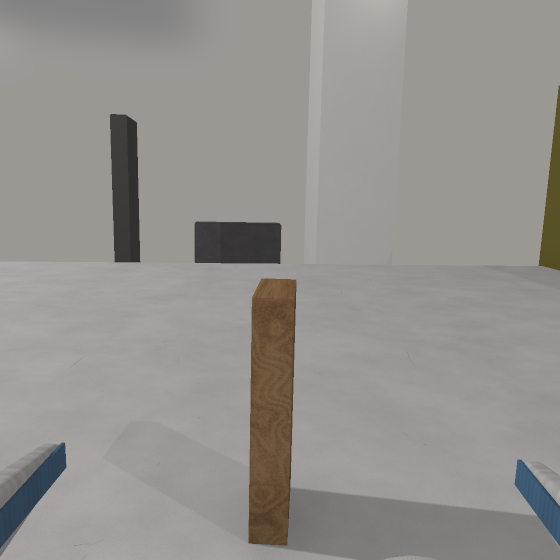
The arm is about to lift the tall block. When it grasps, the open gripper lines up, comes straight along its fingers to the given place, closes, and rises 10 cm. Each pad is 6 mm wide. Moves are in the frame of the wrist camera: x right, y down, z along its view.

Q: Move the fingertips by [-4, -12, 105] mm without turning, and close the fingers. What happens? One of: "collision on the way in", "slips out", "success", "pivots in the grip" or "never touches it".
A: success
